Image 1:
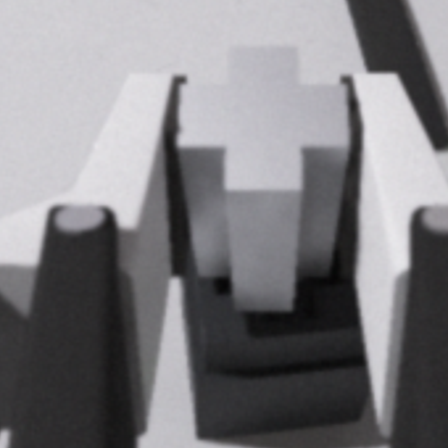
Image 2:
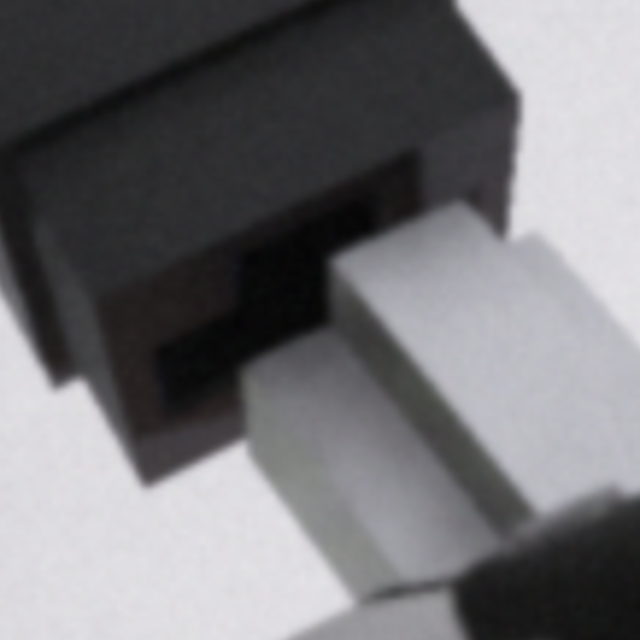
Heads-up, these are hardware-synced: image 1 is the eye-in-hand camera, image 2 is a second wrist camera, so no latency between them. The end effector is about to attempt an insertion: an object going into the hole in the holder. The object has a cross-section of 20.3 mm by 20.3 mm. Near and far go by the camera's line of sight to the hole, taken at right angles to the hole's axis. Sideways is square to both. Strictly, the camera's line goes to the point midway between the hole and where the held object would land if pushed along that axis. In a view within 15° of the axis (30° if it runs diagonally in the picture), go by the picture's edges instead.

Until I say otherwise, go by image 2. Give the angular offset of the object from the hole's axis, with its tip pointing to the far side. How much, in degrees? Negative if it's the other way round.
8
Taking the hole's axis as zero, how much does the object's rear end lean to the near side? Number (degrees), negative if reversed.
8
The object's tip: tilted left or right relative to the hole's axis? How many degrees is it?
6 degrees left
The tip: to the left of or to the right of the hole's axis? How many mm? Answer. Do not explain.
2.6 mm right
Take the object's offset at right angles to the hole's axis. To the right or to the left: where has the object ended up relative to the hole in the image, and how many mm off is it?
To the right, 2.6 mm
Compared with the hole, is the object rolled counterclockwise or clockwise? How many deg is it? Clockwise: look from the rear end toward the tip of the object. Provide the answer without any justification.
8 degrees clockwise
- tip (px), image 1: [263, 251]
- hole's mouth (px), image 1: [278, 263]
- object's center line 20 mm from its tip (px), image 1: [263, 194]
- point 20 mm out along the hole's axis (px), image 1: [287, 189]
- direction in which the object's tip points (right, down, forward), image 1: [0.00, 0.59, 0.81]
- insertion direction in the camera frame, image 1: [-0.05, 0.72, 0.70]
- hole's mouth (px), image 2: [319, 308]
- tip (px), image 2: [391, 341]
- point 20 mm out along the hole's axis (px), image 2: [486, 584]
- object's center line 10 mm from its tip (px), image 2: [486, 459]
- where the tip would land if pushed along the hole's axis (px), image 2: [359, 289]
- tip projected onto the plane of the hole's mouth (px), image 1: [262, 264]
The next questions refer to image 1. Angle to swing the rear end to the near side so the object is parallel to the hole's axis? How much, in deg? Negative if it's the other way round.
-10
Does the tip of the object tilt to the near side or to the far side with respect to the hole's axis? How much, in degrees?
10 degrees to the far side
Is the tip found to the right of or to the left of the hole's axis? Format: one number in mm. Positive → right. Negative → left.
-2.7
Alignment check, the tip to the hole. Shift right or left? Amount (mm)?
2.7 mm right
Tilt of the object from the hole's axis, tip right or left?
right
